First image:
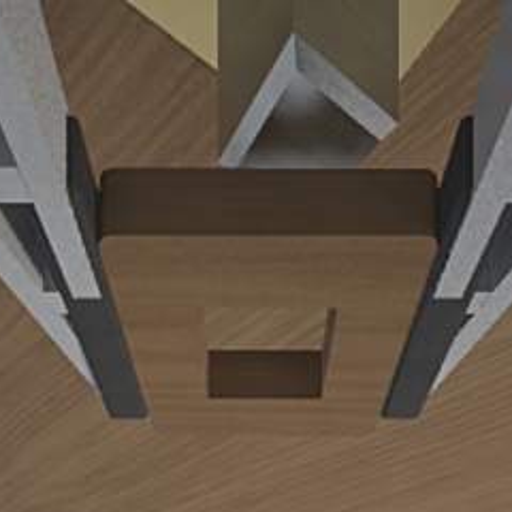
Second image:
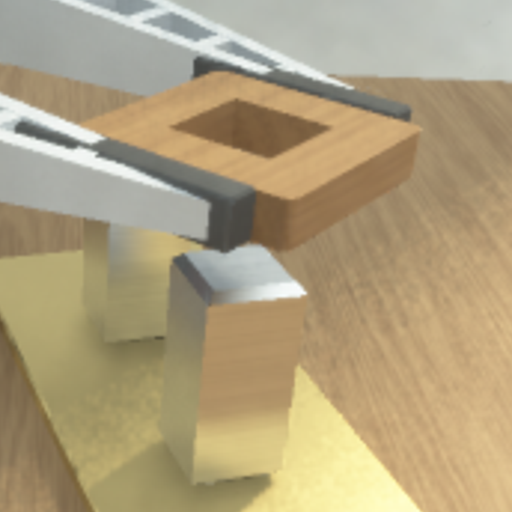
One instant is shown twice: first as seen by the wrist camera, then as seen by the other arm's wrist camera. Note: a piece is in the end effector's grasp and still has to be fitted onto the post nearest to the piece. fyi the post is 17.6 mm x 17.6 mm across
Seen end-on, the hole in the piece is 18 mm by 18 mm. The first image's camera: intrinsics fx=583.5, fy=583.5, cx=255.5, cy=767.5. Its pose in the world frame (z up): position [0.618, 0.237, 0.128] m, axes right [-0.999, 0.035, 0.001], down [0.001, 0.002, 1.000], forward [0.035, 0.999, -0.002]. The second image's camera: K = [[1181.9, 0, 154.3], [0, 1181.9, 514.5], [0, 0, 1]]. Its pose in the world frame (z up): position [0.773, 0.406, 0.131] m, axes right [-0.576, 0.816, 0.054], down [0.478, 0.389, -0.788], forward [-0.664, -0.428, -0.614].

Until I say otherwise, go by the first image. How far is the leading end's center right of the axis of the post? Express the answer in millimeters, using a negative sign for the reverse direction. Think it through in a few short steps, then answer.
Leading end at (265, 304), post at (305, 156)
Gap along the axis ≈ 17.9 mm
Pushed straight on, it lands at (265, 178)
Its miss has a component of 40.2 px left
Scale that way ≈ 7.17 px/mm
Offset = 40.2 / 7.17 = 5.6 mm
Final answer: -5.6

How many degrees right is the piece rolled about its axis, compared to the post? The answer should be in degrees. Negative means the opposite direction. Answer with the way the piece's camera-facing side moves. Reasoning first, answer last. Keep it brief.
Across its leading end, its midline runs from (131, 304) to (399, 304)
Matched to the post, that would run from (139, 235) to (363, 357)
So it's rolled about 34° left
Final answer: -34

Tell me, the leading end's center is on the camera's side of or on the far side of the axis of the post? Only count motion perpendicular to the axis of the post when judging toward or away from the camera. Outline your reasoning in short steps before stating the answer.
The first image: leading end at (265, 304), post at (305, 156)
The second image: leading end at (246, 177), post at (238, 266)
Let g be the gap along the axis, d the offset away from the first image's camera, and s the offset to the right in the first image
s ≈ -5.6 mm
In the first image it looks 14.2 mm out along the axis: 0.69 g + 0.72 d + 0.03 s = 14.2
In the second image it looks 13.4 mm out along the axis: 0.9 g - 0.21 d + 0.38 s = 13.4
Solving: g = 17.9 mm, d = 2.8 mm
Final answer: far side

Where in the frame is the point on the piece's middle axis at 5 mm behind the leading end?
(265, 339)

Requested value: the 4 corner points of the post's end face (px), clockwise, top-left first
(296, 69), (380, 140), (312, 223), (234, 171)

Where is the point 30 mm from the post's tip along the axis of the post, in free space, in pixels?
(305, 374)

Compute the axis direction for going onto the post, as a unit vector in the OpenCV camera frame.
[0.00, -1.00, 0.00]

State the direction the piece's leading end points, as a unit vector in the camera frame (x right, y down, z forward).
[0.00, -1.00, 0.00]

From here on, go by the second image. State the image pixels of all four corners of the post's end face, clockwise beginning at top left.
(184, 252), (261, 244), (295, 281), (214, 290)

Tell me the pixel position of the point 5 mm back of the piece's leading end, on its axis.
(250, 145)

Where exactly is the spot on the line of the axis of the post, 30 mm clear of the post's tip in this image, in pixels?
(258, 84)

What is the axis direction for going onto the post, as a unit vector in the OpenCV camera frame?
[-0.05, 0.79, 0.61]

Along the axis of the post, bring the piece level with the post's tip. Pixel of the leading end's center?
(235, 283)
